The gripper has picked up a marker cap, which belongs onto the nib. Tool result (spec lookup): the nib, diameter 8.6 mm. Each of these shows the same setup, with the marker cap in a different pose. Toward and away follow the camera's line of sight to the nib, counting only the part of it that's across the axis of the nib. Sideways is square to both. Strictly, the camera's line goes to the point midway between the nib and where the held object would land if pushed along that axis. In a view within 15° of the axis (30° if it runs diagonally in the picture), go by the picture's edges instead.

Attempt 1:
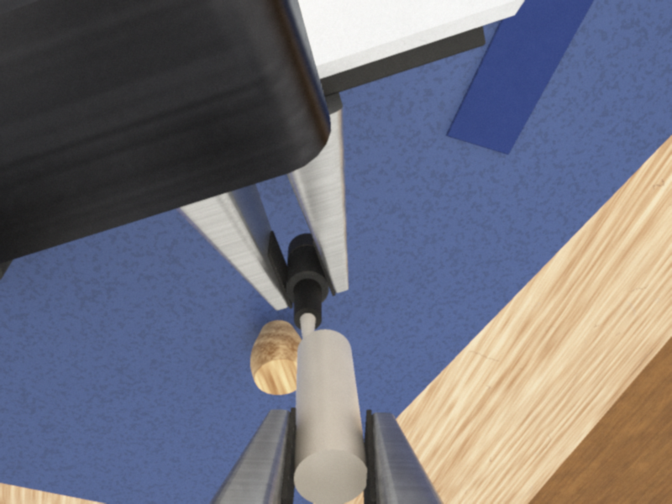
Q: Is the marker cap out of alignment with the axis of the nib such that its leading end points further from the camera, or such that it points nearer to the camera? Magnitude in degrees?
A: 4 deg further
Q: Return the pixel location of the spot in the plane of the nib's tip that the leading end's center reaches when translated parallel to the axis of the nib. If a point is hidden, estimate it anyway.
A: (324,345)
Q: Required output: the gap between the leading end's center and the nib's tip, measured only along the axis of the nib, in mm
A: 3.0

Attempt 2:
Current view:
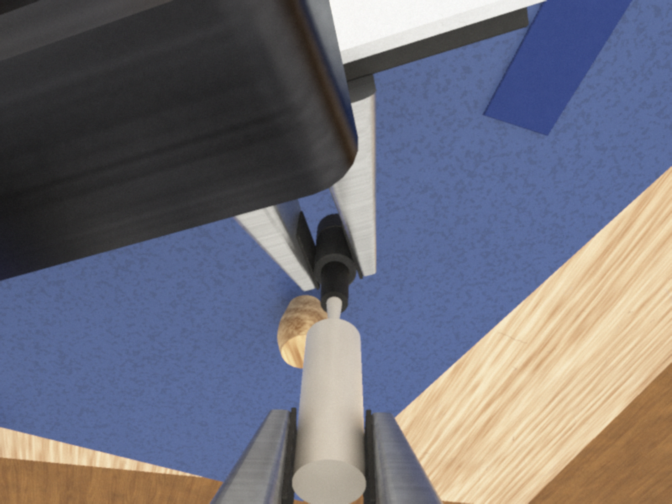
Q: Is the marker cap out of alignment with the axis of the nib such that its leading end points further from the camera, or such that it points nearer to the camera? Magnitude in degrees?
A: 0 deg
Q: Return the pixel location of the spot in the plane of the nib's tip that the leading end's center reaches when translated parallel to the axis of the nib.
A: (333,326)
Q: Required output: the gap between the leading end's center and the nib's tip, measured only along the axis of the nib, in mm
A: 5.2

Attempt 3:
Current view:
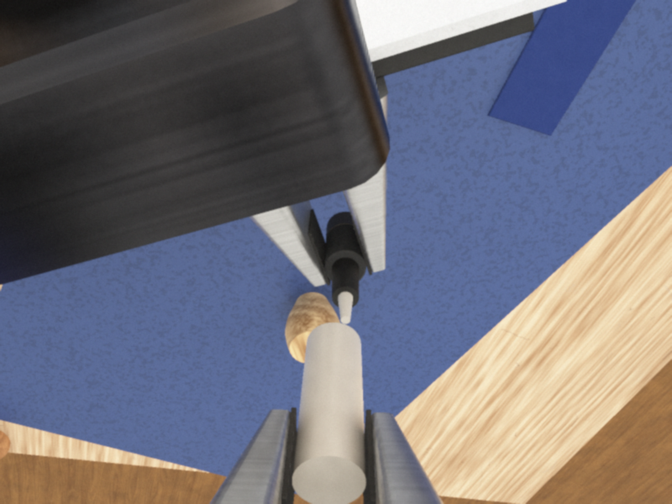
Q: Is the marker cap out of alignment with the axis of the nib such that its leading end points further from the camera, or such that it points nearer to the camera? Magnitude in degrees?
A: 3 deg further
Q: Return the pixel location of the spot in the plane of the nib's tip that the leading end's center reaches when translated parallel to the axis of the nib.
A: (334,319)
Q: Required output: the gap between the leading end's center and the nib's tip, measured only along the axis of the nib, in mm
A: 10.1

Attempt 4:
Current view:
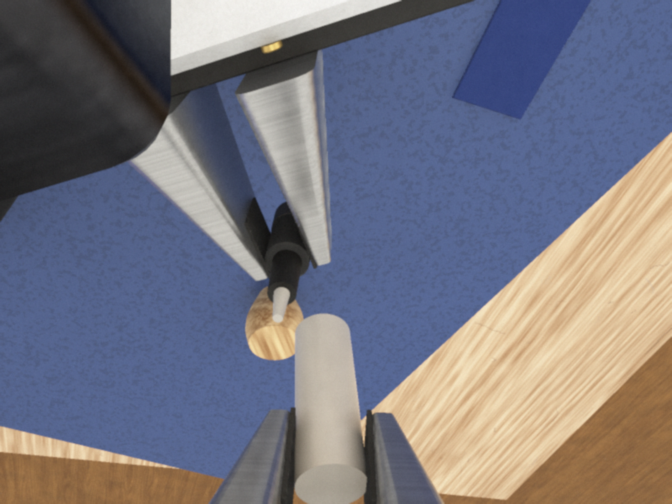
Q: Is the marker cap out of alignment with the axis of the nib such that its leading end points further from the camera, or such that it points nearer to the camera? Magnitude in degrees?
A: 2 deg nearer
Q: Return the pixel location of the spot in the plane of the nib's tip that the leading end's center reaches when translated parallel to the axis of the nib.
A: (322,332)
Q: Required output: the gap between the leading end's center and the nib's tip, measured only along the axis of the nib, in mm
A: 0.7

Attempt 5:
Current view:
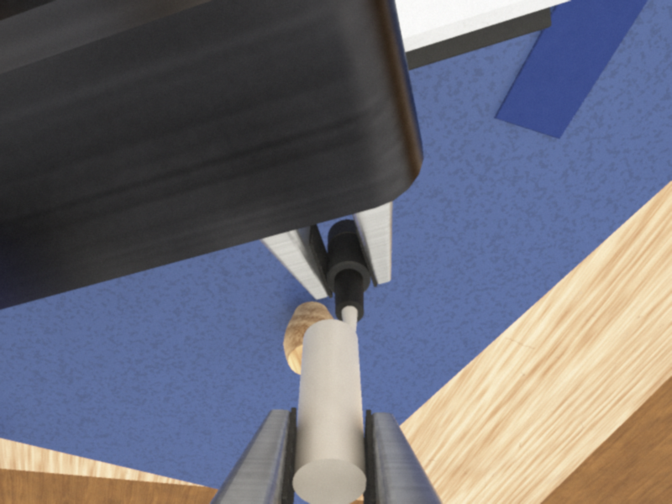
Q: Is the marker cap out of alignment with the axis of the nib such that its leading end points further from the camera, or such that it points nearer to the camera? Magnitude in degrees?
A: 0 deg
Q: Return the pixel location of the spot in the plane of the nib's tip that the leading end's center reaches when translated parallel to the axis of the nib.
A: (330,339)
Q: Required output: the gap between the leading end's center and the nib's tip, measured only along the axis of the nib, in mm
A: 0.2

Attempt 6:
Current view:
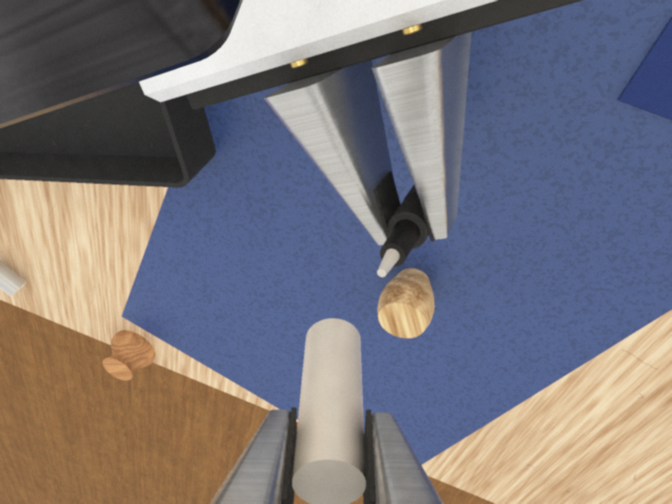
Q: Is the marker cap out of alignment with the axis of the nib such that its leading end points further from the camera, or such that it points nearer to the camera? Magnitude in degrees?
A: 9 deg further
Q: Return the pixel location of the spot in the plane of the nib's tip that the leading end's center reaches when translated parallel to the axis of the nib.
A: (363,290)
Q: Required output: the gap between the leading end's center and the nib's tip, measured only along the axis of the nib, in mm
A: 23.1

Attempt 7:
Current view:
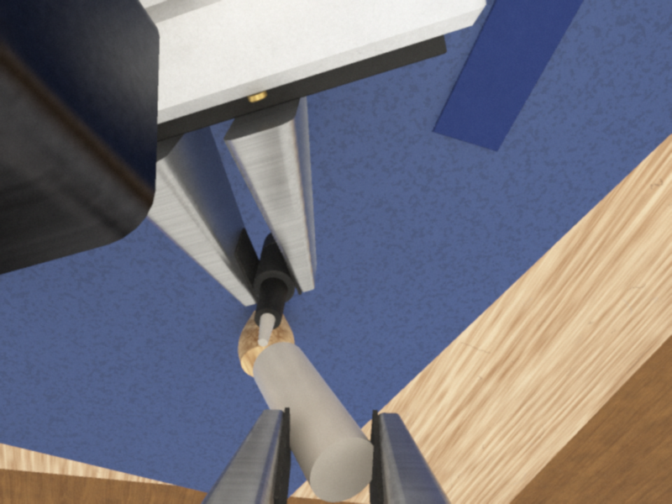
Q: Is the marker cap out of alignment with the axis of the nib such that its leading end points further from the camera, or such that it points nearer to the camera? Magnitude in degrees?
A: 17 deg further
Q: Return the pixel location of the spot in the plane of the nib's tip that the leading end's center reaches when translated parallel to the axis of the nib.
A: (282,343)
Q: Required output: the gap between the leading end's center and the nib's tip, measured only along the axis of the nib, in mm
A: 9.1

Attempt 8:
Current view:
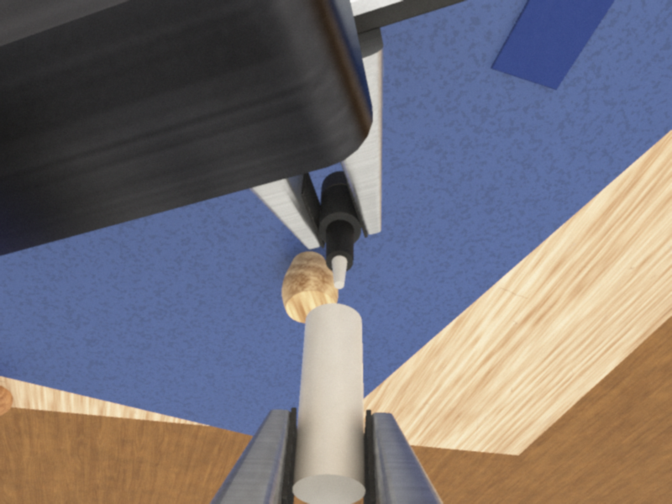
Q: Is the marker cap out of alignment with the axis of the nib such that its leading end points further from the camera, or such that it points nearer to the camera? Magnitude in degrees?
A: 7 deg nearer
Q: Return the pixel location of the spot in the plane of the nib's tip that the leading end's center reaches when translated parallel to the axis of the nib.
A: (334,288)
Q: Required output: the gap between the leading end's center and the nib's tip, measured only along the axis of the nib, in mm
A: 12.9
